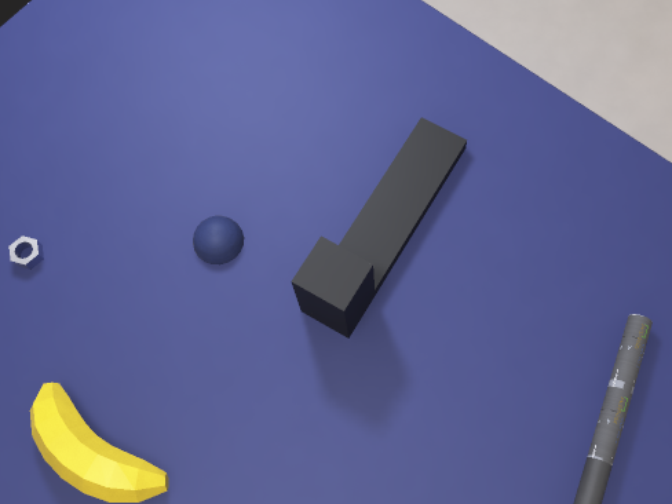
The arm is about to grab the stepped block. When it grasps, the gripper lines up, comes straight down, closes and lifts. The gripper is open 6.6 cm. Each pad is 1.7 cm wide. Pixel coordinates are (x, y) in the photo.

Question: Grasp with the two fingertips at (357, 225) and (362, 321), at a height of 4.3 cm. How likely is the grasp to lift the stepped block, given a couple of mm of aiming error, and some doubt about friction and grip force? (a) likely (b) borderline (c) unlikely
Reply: b
